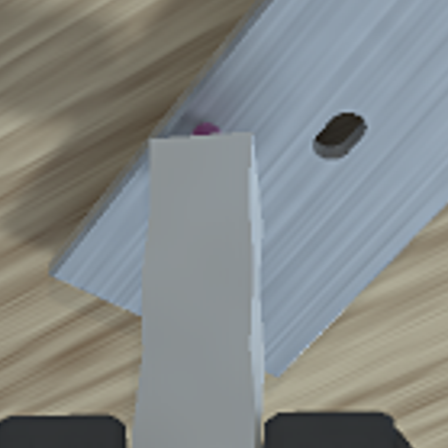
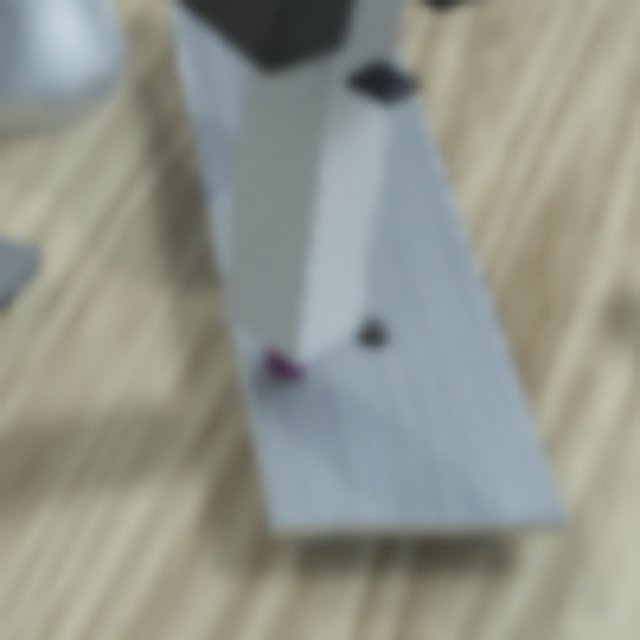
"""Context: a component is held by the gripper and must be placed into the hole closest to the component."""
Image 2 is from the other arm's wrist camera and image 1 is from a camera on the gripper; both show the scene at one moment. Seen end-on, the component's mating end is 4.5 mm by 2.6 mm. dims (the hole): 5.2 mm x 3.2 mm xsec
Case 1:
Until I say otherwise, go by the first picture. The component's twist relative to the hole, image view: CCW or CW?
CCW
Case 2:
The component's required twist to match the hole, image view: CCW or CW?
CW
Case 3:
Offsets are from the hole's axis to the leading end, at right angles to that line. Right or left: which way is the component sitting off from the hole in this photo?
left
